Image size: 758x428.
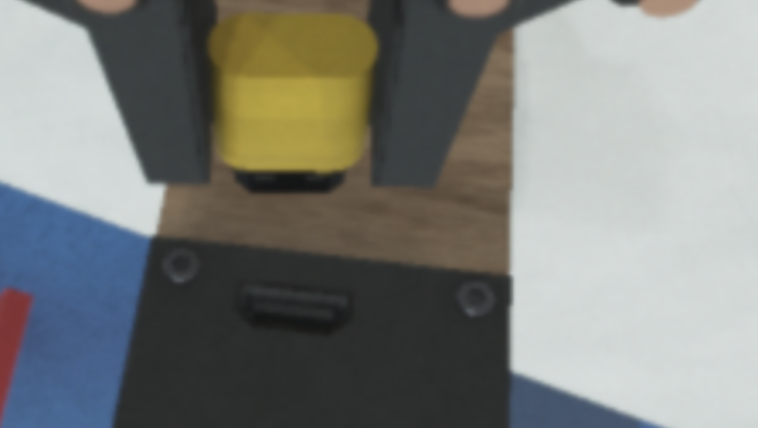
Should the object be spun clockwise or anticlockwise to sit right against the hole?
clockwise
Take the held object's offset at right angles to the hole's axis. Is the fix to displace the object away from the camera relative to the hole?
No
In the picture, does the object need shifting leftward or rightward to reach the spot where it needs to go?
It needs shifting rightward.
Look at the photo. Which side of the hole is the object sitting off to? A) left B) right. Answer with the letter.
A
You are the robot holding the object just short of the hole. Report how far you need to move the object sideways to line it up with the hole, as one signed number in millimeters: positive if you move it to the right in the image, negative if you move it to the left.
+1.1 mm
